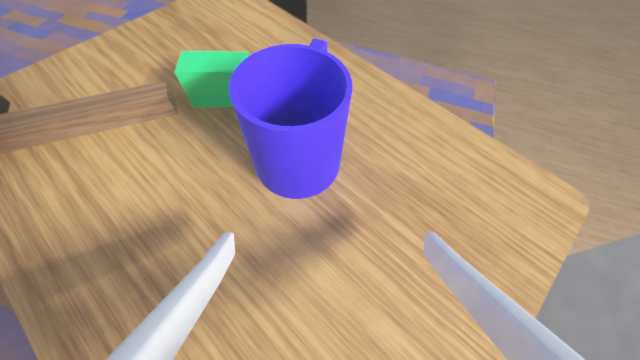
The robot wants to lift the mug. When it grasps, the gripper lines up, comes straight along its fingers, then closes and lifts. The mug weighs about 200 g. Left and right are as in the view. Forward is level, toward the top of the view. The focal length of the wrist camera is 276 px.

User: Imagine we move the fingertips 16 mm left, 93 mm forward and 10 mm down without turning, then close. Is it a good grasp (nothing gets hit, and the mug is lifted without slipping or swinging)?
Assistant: Yes
